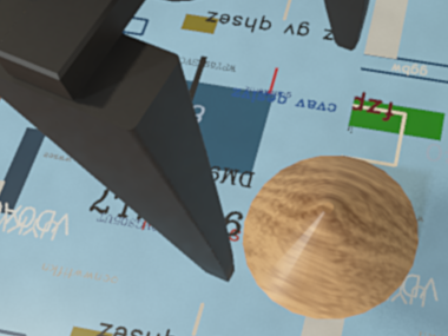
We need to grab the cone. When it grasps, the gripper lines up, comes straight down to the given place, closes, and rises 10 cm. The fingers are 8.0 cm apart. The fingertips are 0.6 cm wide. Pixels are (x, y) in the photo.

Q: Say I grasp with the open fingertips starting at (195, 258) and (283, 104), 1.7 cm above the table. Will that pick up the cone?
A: No
